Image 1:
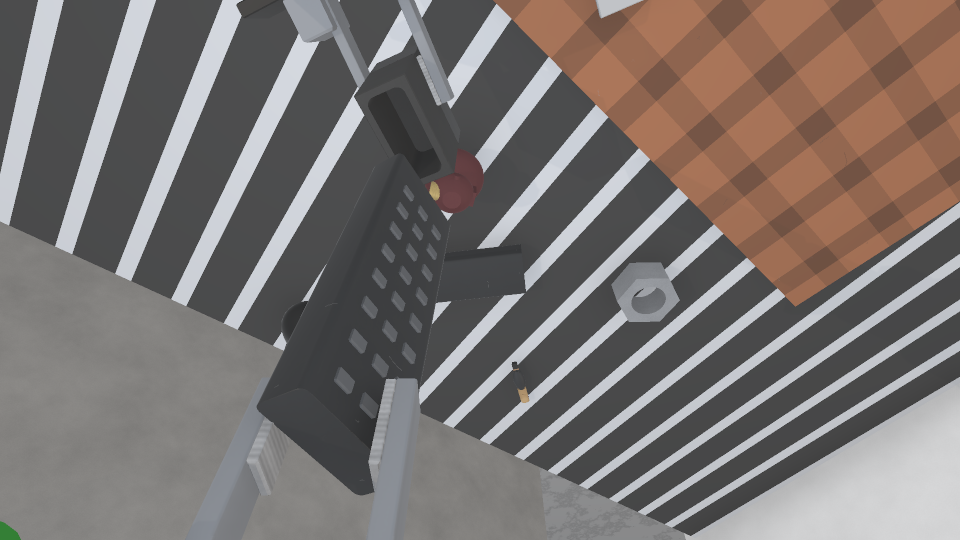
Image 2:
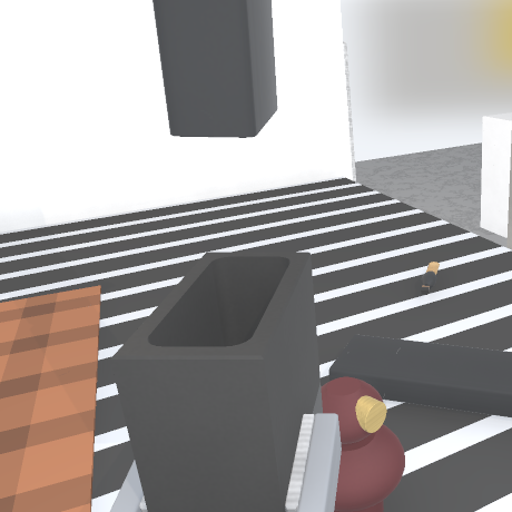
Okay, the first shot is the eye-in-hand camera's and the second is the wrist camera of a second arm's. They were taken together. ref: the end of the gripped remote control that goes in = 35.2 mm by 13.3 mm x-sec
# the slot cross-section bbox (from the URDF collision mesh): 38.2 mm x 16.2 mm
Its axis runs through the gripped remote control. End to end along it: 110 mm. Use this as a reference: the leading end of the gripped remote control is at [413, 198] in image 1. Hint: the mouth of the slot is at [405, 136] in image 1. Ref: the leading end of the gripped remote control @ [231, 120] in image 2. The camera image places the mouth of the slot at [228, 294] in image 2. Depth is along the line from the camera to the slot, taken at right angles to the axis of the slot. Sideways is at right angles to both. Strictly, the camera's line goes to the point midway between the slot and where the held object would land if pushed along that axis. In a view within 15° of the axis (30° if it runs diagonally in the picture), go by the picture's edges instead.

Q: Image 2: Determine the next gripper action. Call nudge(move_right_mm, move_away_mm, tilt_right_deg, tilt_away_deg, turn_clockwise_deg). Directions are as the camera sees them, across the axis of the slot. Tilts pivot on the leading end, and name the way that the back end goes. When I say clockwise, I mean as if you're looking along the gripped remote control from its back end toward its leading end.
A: nudge(-4.4, -13.7, -2, 0, 6)
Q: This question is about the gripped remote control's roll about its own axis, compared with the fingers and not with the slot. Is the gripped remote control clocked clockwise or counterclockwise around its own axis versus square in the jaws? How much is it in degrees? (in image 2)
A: 29° counterclockwise
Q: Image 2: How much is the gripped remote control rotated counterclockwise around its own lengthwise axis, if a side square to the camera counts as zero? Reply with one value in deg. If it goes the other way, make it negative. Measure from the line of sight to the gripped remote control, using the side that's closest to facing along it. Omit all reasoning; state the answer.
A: -10
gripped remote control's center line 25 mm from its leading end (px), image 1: [402, 233]
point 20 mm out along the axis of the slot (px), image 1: [398, 156]
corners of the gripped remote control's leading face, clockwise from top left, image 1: [371, 167], [401, 151], [452, 226], [423, 240]
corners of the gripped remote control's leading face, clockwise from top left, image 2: [167, 136], [213, 107], [278, 108], [255, 138]
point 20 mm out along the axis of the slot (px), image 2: [213, 184]
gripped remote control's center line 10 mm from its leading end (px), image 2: [226, 61]
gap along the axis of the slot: 28.2 mm
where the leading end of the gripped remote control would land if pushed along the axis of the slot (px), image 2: [249, 264]
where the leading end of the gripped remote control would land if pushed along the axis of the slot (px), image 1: [421, 166]
